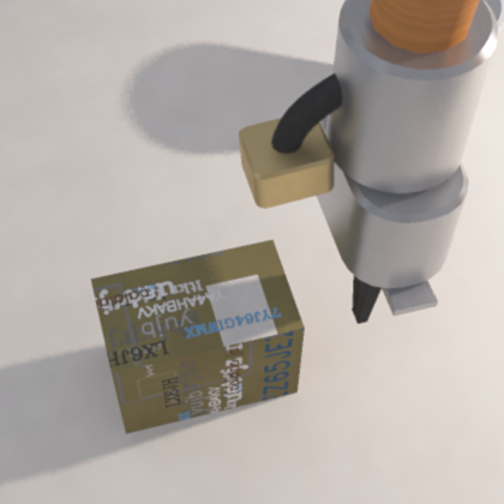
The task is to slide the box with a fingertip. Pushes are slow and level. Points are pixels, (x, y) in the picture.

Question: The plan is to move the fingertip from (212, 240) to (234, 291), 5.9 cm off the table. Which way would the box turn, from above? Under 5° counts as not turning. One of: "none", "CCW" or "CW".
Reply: CW
